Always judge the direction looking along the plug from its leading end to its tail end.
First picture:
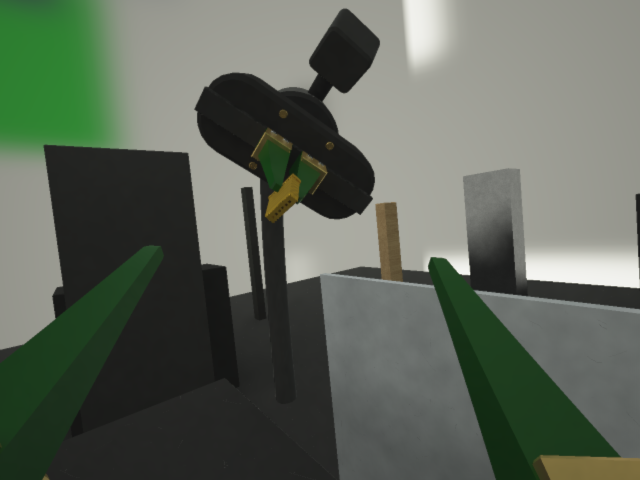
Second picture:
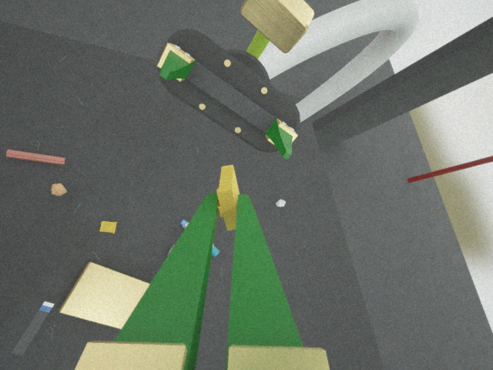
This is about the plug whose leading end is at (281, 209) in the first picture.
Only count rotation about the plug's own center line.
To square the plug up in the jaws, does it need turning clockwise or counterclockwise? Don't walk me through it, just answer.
counterclockwise
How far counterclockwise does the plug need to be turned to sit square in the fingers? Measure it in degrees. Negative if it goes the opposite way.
11.7
